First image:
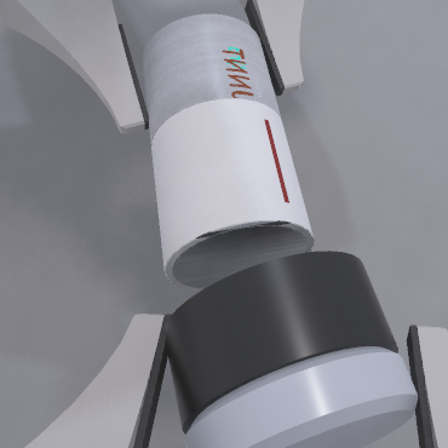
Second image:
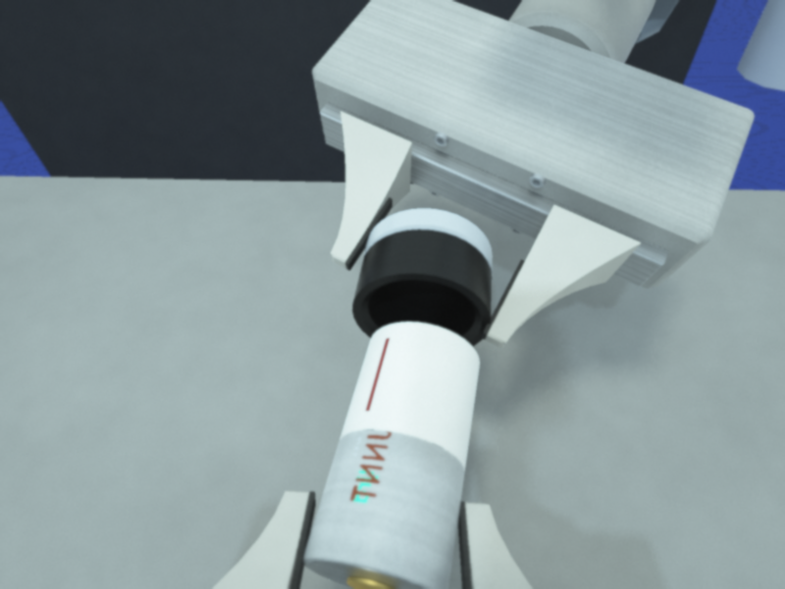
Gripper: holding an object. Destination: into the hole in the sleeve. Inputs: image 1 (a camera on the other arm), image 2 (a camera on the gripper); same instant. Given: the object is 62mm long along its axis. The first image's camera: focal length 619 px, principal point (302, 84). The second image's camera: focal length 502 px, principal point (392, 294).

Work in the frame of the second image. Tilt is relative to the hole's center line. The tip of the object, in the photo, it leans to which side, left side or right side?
right
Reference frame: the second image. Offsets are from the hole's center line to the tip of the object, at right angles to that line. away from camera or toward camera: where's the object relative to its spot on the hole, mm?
away from camera, 2 mm
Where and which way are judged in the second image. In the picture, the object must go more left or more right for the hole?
More left
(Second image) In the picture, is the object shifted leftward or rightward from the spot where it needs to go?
It's shifted rightward.
